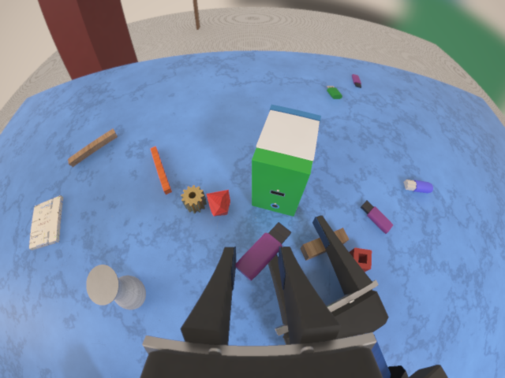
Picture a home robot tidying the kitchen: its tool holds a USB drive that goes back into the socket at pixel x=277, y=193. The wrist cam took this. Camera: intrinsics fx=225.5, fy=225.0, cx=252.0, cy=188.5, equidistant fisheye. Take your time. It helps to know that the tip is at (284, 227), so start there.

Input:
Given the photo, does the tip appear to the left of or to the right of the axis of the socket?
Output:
right
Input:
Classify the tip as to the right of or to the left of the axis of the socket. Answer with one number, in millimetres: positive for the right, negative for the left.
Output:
+12.6
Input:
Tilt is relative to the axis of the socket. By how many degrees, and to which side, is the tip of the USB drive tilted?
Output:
26° to the right
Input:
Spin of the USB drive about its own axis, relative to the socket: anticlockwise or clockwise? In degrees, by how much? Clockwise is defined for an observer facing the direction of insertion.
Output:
Hard to tell from this view: somewhere between 4° clockwise and 25° anticlockwise. I'd look again from closer, or from another side.
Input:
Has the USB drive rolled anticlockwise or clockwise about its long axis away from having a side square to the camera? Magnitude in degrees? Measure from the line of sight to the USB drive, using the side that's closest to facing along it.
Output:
Hard to tell from this view: somewhere between 2° anticlockwise and 31° anticlockwise. I'd look again from closer, or from another side.
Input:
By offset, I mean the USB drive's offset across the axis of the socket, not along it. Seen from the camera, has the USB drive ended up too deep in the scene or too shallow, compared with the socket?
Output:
Too shallow
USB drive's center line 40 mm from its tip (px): (246, 269)
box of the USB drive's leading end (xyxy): [277, 221, 291, 234]
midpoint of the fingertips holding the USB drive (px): (257, 254)
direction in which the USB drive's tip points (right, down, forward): [0.67, -0.63, 0.39]
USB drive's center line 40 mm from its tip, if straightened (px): (270, 282)
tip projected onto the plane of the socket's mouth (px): (296, 180)
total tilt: 26°
